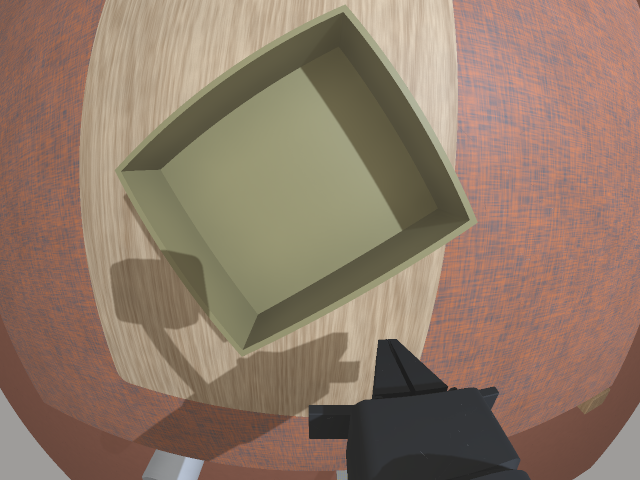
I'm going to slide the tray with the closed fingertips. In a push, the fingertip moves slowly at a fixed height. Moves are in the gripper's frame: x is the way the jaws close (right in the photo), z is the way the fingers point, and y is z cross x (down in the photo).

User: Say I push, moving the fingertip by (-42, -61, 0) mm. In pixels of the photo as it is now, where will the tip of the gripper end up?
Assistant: (318, 256)

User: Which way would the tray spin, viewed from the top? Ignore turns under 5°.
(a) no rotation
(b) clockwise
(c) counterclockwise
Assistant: a

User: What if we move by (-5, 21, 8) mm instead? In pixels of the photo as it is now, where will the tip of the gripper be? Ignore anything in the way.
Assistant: (373, 366)

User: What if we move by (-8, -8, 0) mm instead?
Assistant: (375, 338)
